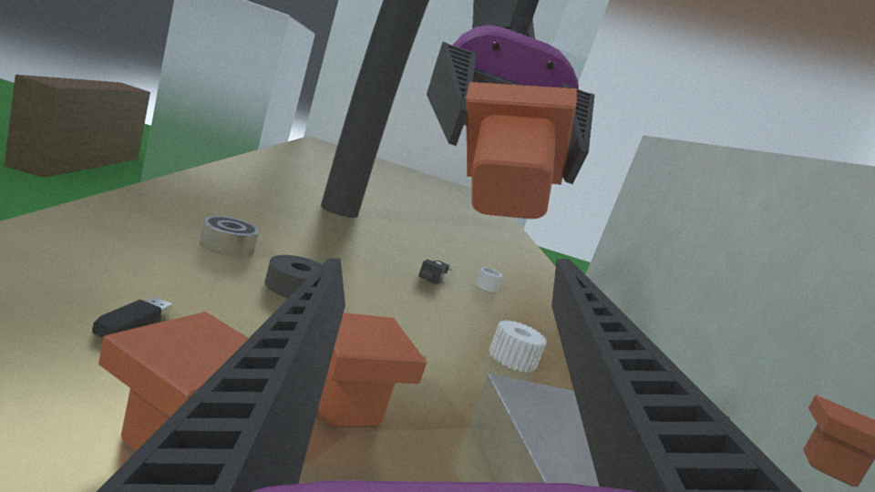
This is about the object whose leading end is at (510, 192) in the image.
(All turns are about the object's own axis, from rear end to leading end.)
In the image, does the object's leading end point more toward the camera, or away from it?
toward
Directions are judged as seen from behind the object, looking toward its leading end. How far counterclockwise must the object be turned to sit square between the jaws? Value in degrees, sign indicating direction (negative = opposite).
17.9
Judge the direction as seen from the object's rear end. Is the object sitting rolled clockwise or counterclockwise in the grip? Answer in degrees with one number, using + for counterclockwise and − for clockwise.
-17.9
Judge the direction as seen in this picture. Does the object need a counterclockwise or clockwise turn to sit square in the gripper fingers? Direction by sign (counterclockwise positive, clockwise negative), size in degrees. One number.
-17.9
